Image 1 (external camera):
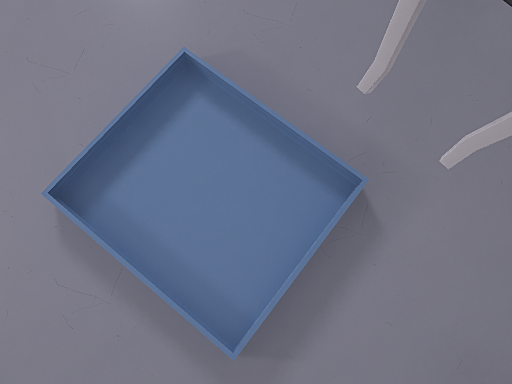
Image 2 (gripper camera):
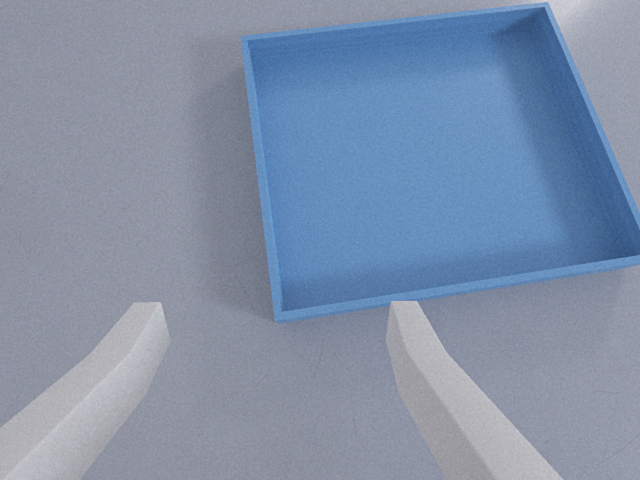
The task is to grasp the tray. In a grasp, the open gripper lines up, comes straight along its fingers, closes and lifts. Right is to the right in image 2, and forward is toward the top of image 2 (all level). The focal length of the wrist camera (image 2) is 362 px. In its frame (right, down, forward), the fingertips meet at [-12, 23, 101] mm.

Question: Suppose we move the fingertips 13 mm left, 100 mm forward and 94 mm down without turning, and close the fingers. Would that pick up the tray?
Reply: Yes

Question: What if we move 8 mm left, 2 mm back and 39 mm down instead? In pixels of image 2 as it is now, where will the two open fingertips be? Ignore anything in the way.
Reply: [185, 333] and [347, 332]

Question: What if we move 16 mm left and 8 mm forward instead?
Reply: [114, 292] and [332, 291]
